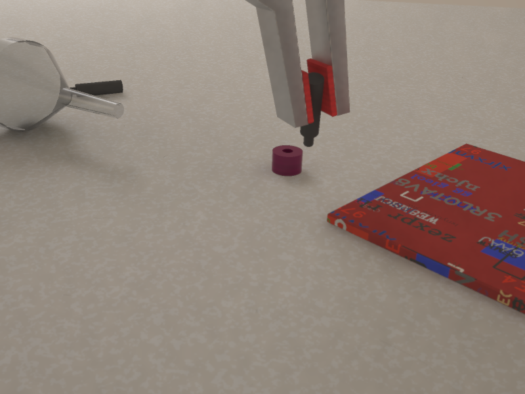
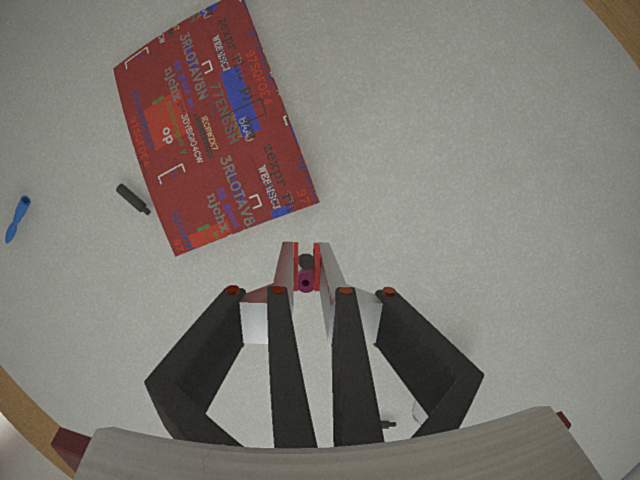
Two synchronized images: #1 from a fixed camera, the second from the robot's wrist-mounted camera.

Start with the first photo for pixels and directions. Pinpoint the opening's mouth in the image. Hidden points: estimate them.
(287, 150)

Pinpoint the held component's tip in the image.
(308, 143)

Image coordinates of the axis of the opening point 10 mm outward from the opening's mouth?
(288, 129)

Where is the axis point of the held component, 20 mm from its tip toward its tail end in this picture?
(311, 104)

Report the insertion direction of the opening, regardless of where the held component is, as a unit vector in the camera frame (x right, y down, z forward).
[-0.04, 0.90, 0.44]

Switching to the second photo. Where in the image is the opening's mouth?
(305, 283)

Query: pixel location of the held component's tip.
(303, 260)

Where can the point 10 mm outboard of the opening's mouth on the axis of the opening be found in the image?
(303, 289)

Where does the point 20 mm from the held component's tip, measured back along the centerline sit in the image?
(305, 261)

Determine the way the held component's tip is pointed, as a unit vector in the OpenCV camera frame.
[-0.11, 0.03, 0.99]

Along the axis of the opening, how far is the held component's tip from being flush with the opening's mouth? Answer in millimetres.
10.3 mm

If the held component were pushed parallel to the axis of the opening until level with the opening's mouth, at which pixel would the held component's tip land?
(306, 254)

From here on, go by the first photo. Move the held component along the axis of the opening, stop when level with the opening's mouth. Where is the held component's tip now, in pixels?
(306, 167)

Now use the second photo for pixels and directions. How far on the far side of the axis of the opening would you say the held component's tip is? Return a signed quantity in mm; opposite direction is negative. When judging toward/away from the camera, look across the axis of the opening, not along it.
-17.5

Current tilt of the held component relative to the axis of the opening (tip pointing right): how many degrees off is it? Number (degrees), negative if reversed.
-3

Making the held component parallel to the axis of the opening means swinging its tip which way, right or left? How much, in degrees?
3° right

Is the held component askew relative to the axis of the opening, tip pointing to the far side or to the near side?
far side

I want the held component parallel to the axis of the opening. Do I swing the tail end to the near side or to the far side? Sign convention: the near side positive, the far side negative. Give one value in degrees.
-20

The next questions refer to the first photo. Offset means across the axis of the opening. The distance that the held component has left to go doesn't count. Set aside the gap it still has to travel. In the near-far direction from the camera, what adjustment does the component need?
Move it farther from the camera.

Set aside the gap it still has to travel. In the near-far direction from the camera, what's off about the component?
It's too near the camera.
